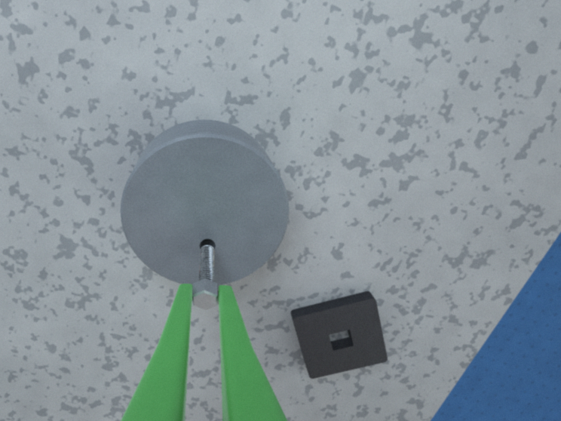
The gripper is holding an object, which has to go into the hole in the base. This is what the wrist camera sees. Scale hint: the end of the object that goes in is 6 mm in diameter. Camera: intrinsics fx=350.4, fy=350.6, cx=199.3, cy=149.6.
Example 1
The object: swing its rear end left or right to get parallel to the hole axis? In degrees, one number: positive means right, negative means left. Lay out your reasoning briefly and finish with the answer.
Tip at (207, 249)
20 mm back along its center line: (205, 288)
If it were straight, that would be at (208, 279)
The difference has a component of 3.2 px left
At about 2.65 px/mm, that's 3.2 / 2.65 = 1.2 mm
Its rear end leans asin(1.2 / 20) = 3° that way, so its tip points right
Answer: 3

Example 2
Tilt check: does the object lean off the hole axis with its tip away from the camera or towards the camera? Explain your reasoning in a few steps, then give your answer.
If it were straight, the object would be seen about 33° from end-on
It's seen about 45° from end-on
Its rear end leans 45 - 33 = 12° away from the camera, so its tip points towards the camera
Answer: Towards

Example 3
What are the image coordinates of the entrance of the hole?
(207, 245)

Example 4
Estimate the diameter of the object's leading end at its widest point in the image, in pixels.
13 px

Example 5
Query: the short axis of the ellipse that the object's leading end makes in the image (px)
10 px

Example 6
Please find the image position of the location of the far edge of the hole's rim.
(207, 252)

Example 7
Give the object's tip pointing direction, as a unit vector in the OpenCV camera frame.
[0.05, -0.49, 0.87]

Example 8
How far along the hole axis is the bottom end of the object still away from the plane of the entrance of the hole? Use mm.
2.9 mm

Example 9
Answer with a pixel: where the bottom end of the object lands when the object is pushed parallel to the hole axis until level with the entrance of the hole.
(207, 246)

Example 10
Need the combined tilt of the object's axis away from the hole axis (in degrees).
13°
